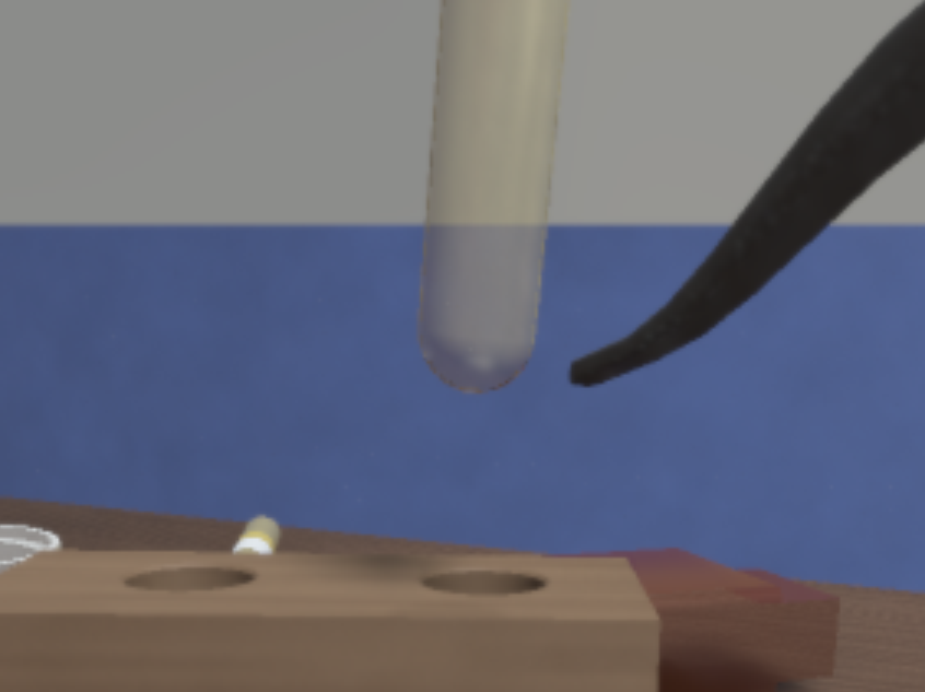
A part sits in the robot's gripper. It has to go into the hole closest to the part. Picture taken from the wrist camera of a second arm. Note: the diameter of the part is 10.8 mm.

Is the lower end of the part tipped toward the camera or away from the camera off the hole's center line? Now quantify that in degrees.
Away, 3°
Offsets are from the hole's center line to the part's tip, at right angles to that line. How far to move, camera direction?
10.1 mm away from the camera.
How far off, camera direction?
10.1 mm too close to the camera.
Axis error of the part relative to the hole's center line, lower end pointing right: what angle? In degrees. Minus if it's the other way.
-5
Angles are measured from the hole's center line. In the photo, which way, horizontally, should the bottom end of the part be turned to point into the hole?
Right
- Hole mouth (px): (483, 580)
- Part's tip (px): (471, 391)
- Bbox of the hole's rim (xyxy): [422, 567, 545, 594]
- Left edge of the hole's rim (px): (421, 579)
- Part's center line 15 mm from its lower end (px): (486, 220)
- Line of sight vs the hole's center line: 78°
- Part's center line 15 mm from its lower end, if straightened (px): (472, 219)
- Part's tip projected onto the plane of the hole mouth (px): (470, 602)
